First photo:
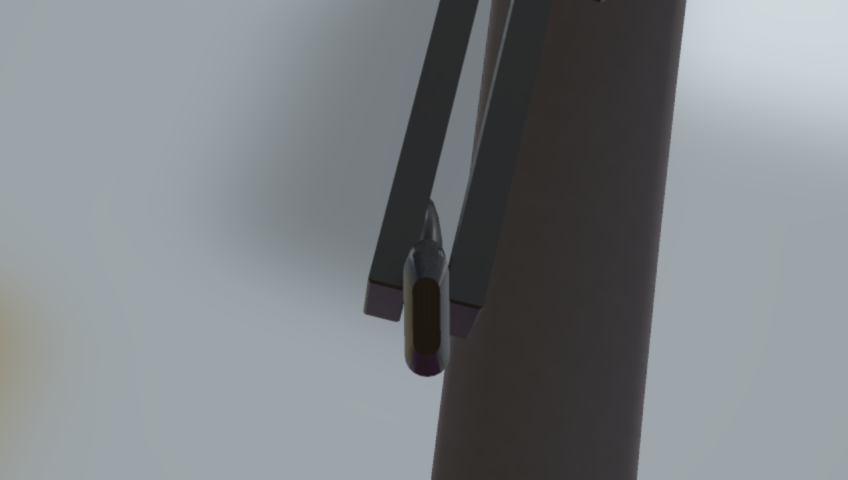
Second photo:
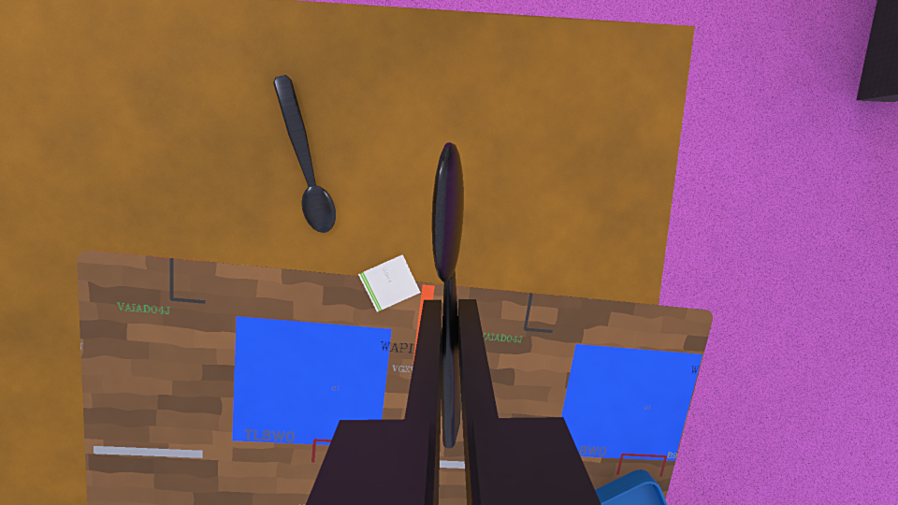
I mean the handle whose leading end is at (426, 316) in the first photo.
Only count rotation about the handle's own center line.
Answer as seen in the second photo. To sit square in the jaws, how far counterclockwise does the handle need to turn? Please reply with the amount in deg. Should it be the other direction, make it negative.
15
